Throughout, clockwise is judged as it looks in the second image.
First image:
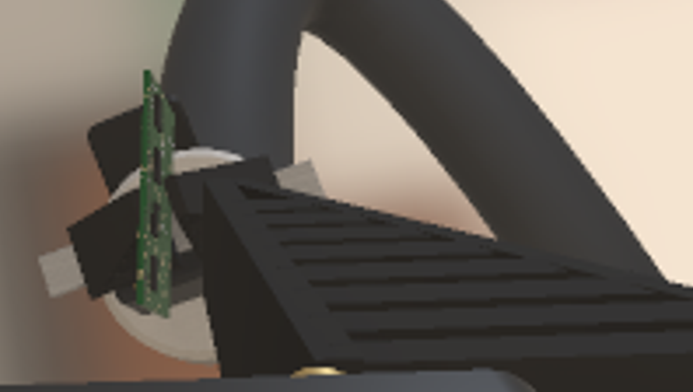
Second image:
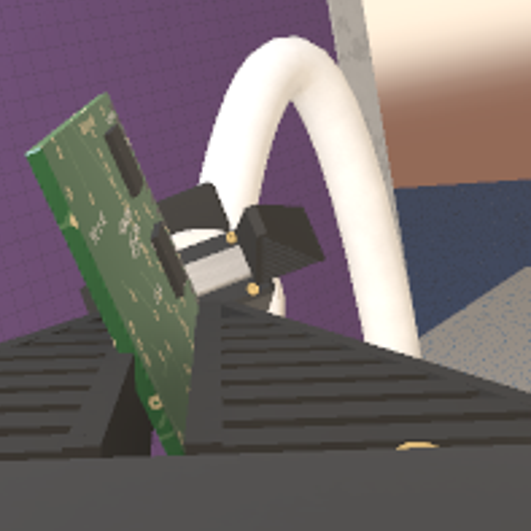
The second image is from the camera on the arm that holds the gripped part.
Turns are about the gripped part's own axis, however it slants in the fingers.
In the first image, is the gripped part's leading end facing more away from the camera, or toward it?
toward

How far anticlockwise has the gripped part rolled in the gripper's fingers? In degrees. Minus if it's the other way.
21

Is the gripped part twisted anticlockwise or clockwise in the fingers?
anticlockwise
